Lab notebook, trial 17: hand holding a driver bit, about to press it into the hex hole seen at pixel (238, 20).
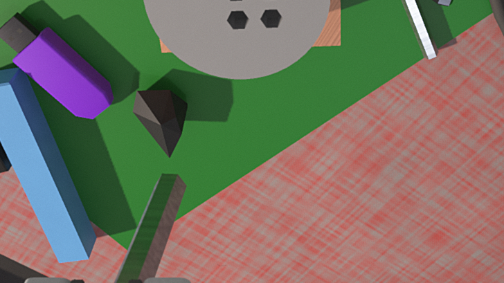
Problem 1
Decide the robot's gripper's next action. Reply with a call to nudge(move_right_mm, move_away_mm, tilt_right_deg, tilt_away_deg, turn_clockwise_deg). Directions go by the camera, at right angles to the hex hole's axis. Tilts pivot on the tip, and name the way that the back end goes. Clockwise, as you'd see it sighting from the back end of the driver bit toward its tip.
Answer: nudge(7.3, -3.3, 4, 2, -3)
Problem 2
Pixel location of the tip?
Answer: (171, 184)
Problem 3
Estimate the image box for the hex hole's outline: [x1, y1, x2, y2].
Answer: [227, 10, 248, 29]
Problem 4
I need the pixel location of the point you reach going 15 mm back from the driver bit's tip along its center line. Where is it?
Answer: (153, 231)
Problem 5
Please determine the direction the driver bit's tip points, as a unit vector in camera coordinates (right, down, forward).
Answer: [0.06, -0.47, 0.88]
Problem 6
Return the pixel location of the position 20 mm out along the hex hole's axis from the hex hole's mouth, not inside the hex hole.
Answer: (233, 49)
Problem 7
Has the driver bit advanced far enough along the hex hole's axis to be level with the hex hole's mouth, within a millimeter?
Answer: no
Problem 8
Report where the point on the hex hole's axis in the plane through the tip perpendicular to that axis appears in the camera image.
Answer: (210, 178)
